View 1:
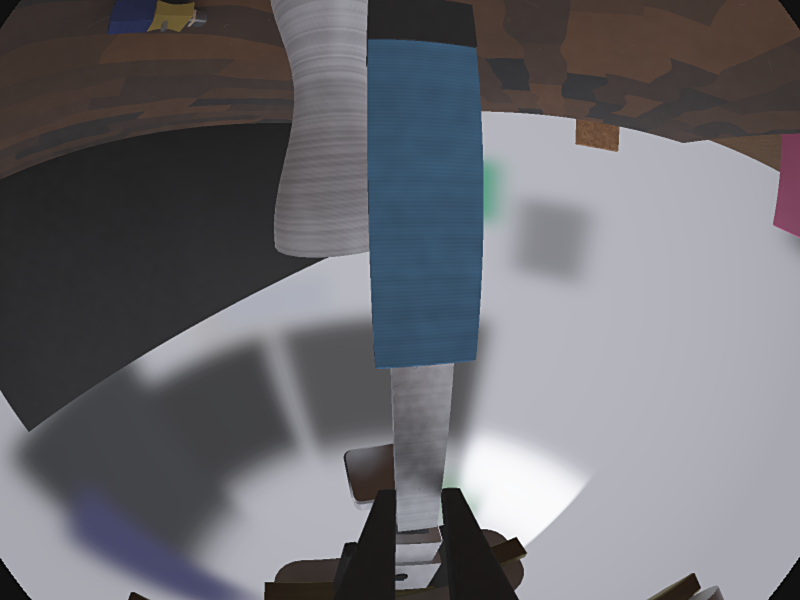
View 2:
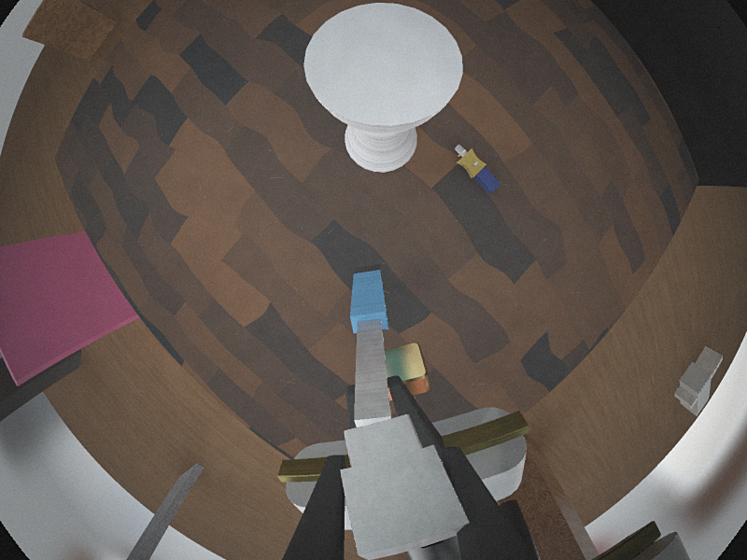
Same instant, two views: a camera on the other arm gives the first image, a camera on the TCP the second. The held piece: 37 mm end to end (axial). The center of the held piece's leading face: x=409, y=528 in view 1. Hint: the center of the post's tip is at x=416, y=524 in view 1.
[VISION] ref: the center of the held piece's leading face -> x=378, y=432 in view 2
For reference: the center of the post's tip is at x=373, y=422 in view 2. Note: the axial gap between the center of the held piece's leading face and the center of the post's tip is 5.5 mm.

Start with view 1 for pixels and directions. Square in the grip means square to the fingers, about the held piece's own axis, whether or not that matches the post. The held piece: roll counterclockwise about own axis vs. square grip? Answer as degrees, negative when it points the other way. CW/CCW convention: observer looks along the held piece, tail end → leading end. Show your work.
Across its leading end, its midline runs from x=378, y=528 to x=439, y=527
Square in the fingers, that would run from x=379, y=531 to x=438, y=525
So it's rolled about 7° counterclockwise
Final answer: 7

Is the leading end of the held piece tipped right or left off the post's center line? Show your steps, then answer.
Leading end at x=409, y=528
20 mm back along its center line: x=399, y=556
If it were straight, that would be at x=409, y=552
The difference has a component of 9.5 px left
At about 2.78 px/mm, that's 9.5 / 2.78 = 3.4 mm
Its tail end leans asin(3.4 / 20) = 10° that way, so its leading end points right
Final answer: right

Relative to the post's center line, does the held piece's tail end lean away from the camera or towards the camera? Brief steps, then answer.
Leading end at x=409, y=528
20 mm back along its center line: x=399, y=556
If it were straight, that would be at x=409, y=552
The difference has a component of 4.1 px towards the camera
At about 2.22 px/mm, that's 4.1 / 2.22 = 1.8 mm
Its tail end leans asin(1.8 / 20) = 5° that way, so its leading end points away from the camera
Final answer: towards

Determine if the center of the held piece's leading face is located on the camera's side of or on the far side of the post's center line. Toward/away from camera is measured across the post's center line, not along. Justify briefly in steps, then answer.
View 1: leading end at x=409, y=528, post at x=416, y=524
View 2: leading end at x=378, y=432, post at x=373, y=422
Let g be the gap along the axis, d the offset away from view 1's camera, and s the offset to the right in view 1
s ≈ -2.1 mm
In view 1 it looks 1.8 mm out along the axis: 0.51 g - 0.86 d - 0.02 s = 1.8
In view 2 it looks 3.3 mm out along the axis: 0.8 g - 0.57 d + 0.17 s = 3.3
Solving: g = 5.4 mm, d = 1.2 mm
Final answer: far side

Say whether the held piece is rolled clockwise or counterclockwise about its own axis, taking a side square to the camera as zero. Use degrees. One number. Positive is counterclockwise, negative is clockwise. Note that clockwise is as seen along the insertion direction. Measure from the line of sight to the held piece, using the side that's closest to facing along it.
-23

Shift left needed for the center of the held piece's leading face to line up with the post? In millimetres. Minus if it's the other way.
-2.1

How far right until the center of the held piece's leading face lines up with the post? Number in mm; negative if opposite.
2.1
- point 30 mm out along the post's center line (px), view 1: x=414, y=560
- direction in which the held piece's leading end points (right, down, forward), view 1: [0.16, -0.97, -0.18]
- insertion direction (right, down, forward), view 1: [-0.02, -0.97, -0.26]
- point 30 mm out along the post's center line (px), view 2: x=376, y=507
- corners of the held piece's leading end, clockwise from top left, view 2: x=343, y=430, x=408, y=412, x=410, y=433, x=351, y=448
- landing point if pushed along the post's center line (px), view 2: x=378, y=418
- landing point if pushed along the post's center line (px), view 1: x=409, y=520
